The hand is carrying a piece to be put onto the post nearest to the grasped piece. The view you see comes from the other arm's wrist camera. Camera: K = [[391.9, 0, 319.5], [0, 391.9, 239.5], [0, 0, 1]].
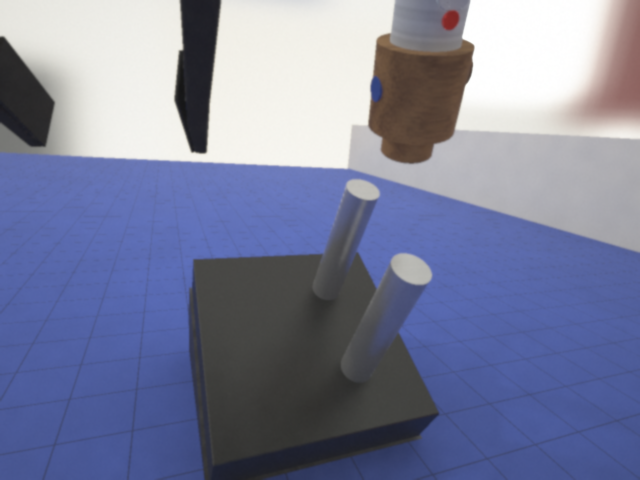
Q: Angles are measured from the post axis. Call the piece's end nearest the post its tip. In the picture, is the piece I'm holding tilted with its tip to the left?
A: No
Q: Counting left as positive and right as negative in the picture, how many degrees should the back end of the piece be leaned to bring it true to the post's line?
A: -12°
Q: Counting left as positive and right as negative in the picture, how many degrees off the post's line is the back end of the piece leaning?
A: 12°
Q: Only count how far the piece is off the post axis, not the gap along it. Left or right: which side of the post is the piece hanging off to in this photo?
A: right
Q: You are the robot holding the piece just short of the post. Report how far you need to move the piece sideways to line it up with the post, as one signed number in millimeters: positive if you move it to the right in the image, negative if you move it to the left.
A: -10.6 mm
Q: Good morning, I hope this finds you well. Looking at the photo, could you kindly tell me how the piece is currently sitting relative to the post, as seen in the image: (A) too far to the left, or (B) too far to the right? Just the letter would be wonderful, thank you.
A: B
